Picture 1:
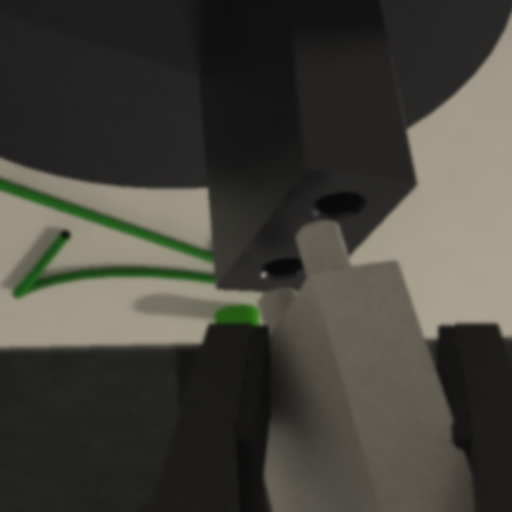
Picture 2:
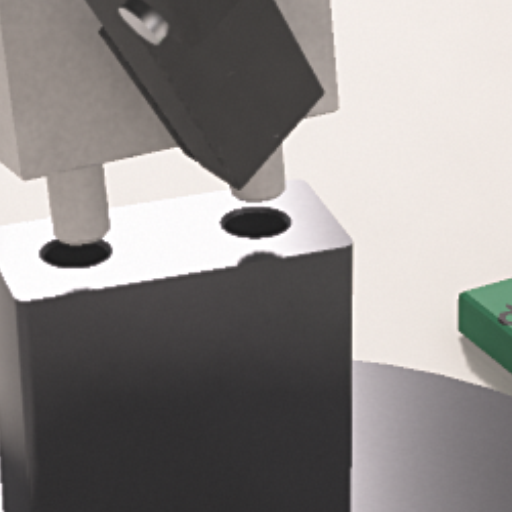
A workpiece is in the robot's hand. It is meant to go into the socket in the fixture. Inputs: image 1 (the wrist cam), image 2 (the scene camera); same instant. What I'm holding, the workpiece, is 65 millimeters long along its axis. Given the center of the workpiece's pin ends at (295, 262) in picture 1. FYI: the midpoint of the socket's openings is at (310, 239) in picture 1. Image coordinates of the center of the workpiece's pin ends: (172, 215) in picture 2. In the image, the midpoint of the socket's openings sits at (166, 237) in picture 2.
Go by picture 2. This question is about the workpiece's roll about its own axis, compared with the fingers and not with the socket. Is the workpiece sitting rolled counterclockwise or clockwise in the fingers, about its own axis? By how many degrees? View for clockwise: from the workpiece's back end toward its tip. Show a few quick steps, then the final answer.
Across its tip, its midline runs from (56, 242) to (283, 189)
Square in the fingers, that would run from (78, 252) to (260, 179)
So it's rolled about 20° clockwise
Answer: 20° clockwise
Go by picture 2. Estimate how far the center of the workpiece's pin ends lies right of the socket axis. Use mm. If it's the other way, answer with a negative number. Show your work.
Tip at (172, 215), socket at (166, 237)
Gap along the axis ≈ 4.2 mm
Pushed straight in, it lands at (173, 249)
Its miss has a component of 6.0 px right
Scale that way ≈ 9.1 px/mm
Offset = 6.0 / 9.1 = 0.7 mm
Answer: 0.7
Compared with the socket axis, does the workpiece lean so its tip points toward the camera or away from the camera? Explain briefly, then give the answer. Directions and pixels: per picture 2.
Tip at (172, 215)
10 mm back along its center line: (162, 127)
If it were straight, that would be at (169, 131)
The difference has a component of 5.2 px away from the camera
At about 4.01 px/mm, that's 5.2 / 4.01 = 1.3 mm
Its back end leans asin(1.3 / 10) = 7° that way, so its tip points toward the camera
Answer: toward
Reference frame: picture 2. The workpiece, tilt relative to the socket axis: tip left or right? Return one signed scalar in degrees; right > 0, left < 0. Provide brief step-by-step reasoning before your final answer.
Tip at (172, 215)
10 mm back along its center line: (162, 127)
If it were straight, that would be at (169, 131)
The difference has a component of 6.8 px left
At about 9.37 px/mm, that's 6.8 / 9.37 = 0.7 mm
Its back end leans asin(0.7 / 10) = 4° that way, so its tip points right
Answer: 4
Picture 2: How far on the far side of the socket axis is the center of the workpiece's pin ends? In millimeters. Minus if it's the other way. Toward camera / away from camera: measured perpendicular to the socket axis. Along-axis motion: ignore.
-3.0
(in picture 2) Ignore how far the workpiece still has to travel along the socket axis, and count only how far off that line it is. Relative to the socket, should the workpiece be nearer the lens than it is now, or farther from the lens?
Farther
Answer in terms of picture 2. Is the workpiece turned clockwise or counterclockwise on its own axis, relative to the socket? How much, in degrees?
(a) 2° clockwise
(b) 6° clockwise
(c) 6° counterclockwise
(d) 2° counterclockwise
c
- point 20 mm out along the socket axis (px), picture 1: (327, 367)
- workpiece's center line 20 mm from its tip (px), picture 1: (333, 393)
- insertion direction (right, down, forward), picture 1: [-0.14, -0.83, 0.54]
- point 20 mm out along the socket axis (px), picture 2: (160, 70)
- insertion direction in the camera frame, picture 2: [0.00, 0.86, 0.51]
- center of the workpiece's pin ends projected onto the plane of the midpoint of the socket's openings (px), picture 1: (291, 237)
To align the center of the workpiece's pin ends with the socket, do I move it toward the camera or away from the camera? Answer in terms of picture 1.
away
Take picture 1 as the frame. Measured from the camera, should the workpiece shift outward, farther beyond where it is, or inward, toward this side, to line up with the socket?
Outward
